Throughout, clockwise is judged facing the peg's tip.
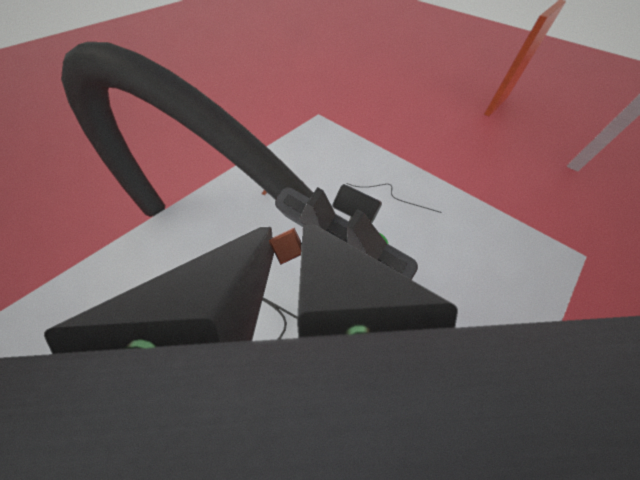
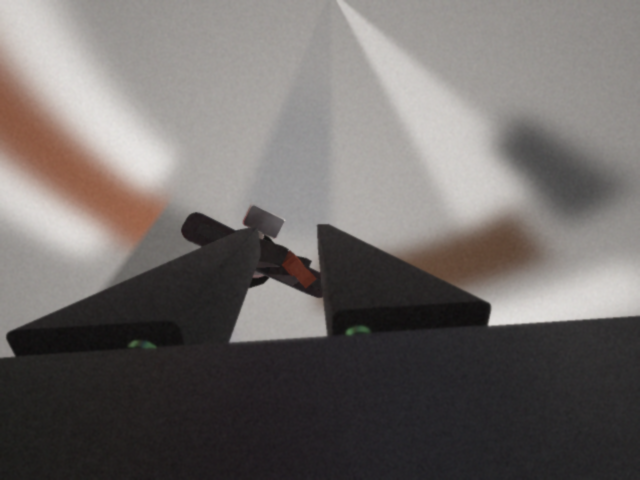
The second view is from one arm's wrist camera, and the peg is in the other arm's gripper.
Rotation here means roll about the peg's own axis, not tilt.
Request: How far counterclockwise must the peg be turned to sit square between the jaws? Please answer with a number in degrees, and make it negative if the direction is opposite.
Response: +22

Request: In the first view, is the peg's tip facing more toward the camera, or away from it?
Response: away
